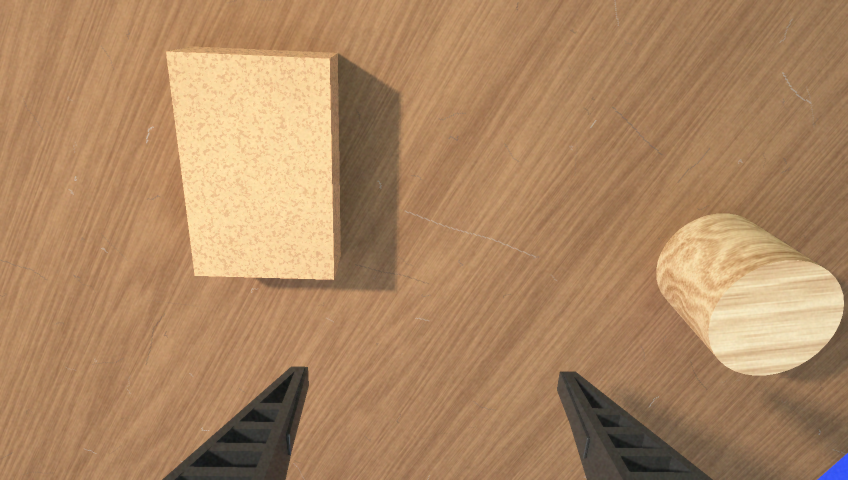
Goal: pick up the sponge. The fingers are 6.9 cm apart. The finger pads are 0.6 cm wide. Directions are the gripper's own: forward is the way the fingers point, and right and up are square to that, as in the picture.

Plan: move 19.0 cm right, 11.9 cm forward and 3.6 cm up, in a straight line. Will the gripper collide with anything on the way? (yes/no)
no

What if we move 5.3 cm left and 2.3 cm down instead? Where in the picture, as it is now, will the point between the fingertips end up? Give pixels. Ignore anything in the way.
[247, 440]

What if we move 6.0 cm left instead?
[213, 374]
